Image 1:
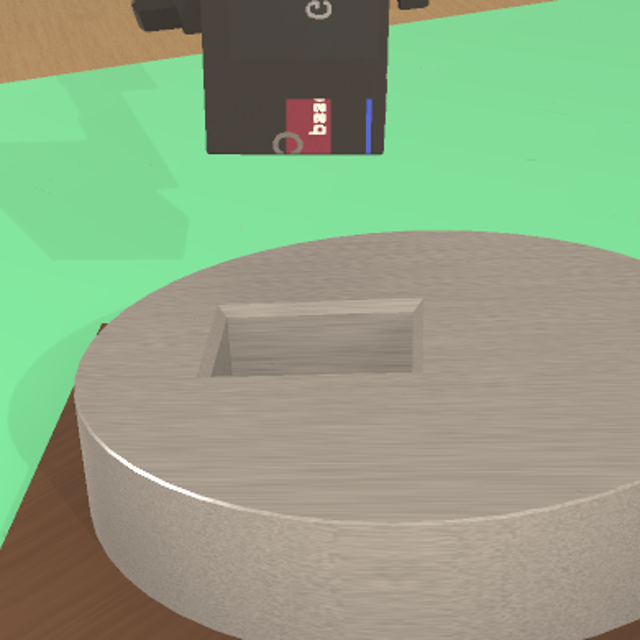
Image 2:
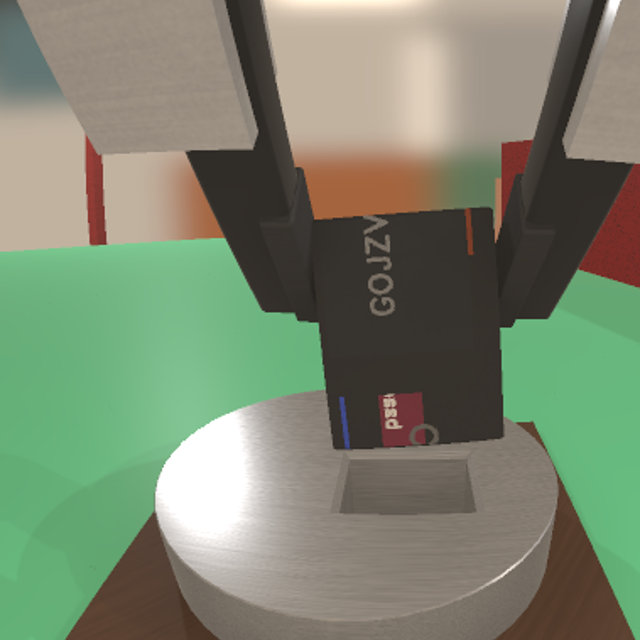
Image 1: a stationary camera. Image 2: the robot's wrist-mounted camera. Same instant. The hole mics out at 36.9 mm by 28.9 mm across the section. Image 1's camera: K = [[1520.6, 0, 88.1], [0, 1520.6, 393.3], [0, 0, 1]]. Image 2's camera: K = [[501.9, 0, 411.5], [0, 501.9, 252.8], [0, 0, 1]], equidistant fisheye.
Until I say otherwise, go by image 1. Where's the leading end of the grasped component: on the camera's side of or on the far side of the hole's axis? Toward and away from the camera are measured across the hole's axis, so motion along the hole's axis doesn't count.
Far side
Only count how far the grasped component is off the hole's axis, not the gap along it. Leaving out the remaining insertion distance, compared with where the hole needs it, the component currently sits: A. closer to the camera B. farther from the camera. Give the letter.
B
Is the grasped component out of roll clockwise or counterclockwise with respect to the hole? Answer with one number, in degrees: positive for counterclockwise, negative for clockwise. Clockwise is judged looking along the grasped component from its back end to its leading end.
0
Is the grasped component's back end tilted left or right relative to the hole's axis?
Right
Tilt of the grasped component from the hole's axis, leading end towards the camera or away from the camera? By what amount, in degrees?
Away, 6°
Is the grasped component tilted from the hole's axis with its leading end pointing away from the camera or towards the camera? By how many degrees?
Away, 6°
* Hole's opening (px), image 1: [313, 336]
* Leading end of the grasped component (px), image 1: [298, 129]
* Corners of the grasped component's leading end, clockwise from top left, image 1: [223, 105], [383, 105], [380, 155], [209, 154]
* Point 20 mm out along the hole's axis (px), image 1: [307, 238]
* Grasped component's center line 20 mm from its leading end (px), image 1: [298, 30]
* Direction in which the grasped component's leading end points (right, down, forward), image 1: [0.08, 0.84, 0.54]
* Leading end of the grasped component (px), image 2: [418, 423]
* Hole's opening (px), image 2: [407, 480]
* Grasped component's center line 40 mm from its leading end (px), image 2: [403, 238]
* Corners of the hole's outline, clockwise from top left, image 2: [349, 453], [466, 453], [477, 508], [338, 509]
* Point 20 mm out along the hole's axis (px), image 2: [406, 420]
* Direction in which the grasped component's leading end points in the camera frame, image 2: [0.07, 1.00, 0.05]
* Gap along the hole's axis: 33 mm
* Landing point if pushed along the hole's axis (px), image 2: [418, 536]
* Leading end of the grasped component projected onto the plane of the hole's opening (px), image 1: [308, 284]
